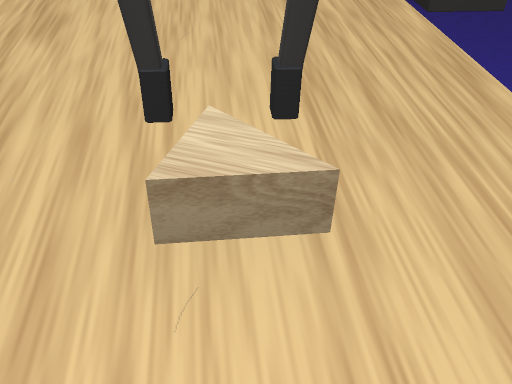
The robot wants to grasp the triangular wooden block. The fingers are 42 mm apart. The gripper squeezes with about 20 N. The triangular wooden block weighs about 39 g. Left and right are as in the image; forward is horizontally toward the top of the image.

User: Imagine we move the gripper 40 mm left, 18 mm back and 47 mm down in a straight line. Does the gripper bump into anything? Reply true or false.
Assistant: true
